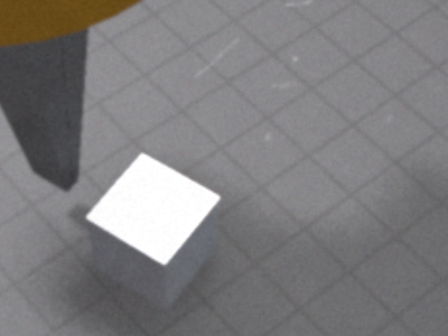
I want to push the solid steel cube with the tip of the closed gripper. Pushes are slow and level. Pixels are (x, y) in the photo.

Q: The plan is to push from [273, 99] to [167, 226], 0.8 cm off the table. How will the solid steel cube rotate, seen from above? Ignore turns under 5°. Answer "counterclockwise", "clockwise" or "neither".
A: neither
